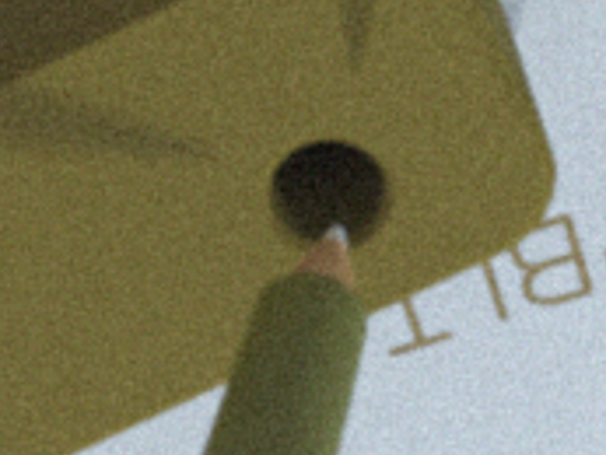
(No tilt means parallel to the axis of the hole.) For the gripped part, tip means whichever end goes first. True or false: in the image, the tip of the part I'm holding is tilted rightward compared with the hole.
True
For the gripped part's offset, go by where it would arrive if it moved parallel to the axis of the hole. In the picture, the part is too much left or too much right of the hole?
Too much right
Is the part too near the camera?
Yes
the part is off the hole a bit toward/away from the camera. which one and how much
toward, 2 mm
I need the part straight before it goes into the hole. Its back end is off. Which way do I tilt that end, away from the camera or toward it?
Away from the camera.
